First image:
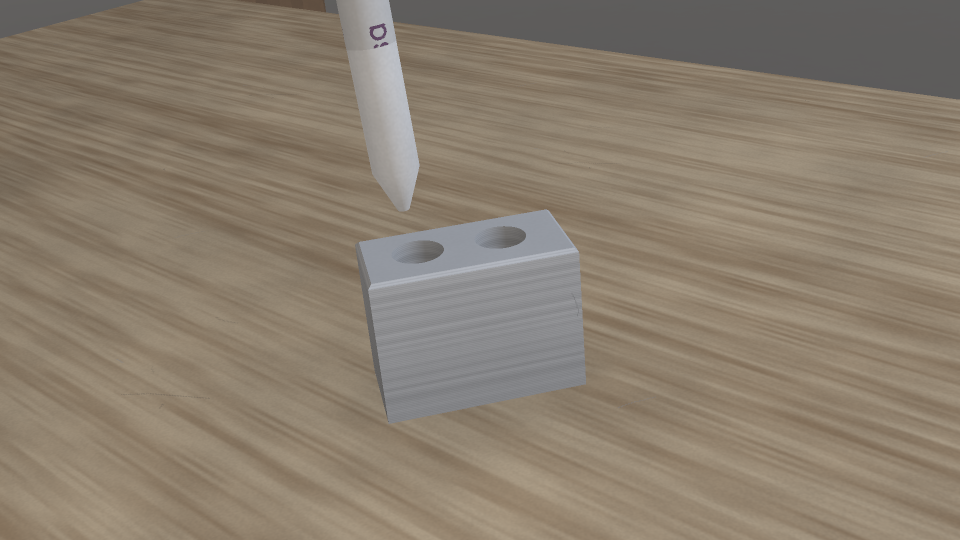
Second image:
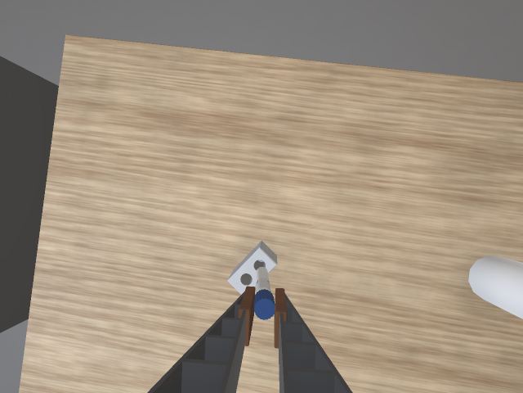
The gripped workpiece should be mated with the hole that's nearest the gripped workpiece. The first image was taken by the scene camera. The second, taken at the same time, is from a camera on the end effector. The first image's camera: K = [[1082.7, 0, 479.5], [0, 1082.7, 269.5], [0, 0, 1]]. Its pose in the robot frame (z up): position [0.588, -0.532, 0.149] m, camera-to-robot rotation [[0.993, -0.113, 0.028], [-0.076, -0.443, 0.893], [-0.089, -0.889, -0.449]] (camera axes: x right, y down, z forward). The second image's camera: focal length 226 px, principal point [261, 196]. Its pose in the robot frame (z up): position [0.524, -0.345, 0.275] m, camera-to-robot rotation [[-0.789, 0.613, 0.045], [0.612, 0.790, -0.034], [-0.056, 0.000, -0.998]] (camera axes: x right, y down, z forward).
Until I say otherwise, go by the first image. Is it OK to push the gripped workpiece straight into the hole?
No. Tilt the gripped workpiece's back end 3° to the right and 3° nearer to the camera, pivoting on its tip. Move the gripped workpiece 2 mm to the right and 2 mm nearer to the camera. Then slide it straight in.

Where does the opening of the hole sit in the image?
[417, 251]

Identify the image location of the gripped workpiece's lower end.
[403, 209]

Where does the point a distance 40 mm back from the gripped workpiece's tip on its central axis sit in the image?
[370, 42]

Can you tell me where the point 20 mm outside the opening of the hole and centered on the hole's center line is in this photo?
[407, 174]

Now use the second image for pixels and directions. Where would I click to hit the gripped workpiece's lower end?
[261, 269]

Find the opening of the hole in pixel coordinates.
[259, 265]

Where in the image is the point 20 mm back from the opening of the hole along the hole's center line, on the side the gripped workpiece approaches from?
[258, 272]

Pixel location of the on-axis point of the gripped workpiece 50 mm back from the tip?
[263, 289]

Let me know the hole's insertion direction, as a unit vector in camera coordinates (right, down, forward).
[0.06, 0.00, 1.00]

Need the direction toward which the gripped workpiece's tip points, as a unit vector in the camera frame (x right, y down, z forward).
[-0.02, 0.00, 1.00]

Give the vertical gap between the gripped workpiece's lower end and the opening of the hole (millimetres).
11 mm

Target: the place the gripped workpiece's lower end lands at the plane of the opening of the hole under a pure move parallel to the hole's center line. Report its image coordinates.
[262, 265]

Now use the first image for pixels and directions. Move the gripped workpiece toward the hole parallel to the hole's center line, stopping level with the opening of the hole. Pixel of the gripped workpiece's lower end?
[409, 249]
